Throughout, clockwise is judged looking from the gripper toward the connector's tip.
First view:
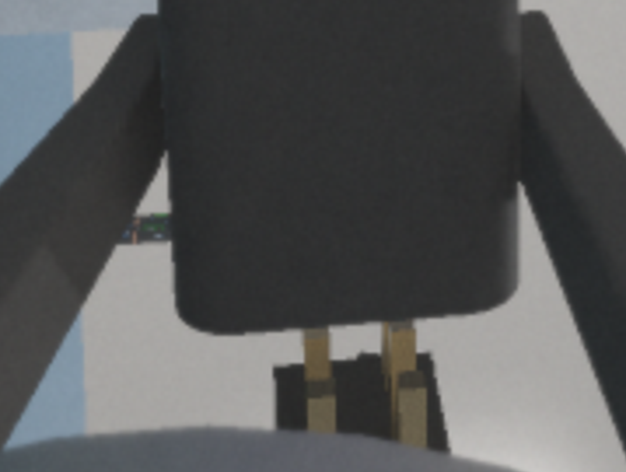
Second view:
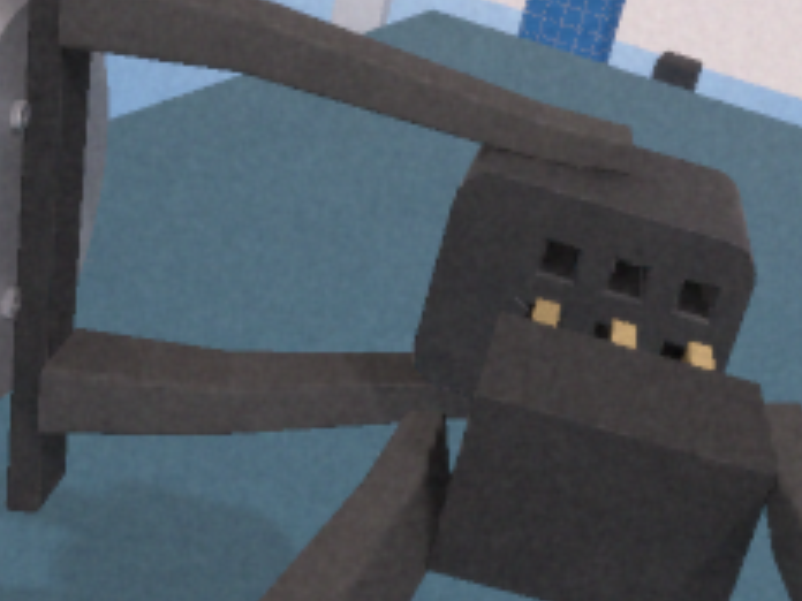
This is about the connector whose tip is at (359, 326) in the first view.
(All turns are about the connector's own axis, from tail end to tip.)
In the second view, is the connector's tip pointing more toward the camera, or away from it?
Away
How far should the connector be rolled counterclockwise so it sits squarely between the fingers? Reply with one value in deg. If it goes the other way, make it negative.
+18
